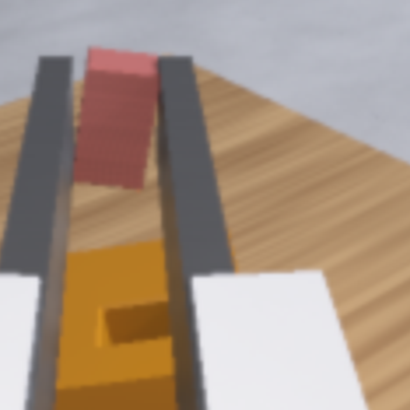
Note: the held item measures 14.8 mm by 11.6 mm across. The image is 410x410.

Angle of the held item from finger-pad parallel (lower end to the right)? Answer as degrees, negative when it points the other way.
-7
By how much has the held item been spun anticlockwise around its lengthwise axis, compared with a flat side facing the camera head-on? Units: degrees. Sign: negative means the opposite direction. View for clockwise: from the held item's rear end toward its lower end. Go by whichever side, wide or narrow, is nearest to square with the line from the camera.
3
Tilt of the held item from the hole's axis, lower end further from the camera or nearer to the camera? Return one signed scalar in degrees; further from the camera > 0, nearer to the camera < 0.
3
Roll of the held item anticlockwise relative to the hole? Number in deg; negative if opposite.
0
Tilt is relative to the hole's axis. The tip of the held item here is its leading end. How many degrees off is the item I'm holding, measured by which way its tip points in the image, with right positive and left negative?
-17°
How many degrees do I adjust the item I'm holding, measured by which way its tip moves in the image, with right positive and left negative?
17°
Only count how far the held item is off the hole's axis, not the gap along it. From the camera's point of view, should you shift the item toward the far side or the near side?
The near side
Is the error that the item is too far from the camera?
Yes
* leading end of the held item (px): (107, 174)
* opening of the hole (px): (140, 319)
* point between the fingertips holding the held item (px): (115, 105)
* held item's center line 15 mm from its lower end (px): (116, 111)
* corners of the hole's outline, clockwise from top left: (101, 306), (177, 295), (181, 332), (100, 344)
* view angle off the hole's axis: 53°
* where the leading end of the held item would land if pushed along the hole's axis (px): (129, 279)
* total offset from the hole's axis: 16.0 mm
